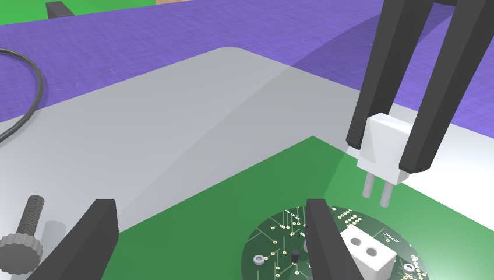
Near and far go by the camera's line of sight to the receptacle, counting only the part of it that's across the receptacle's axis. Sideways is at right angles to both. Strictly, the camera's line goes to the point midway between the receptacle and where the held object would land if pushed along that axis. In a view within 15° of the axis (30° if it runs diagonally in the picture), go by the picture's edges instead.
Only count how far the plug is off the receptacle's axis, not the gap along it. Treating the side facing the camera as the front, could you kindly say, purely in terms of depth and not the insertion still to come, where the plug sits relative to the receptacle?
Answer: Behind it
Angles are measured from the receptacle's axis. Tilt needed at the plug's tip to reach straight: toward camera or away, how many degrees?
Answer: Away, 6°
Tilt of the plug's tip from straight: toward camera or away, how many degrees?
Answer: Toward, 6°
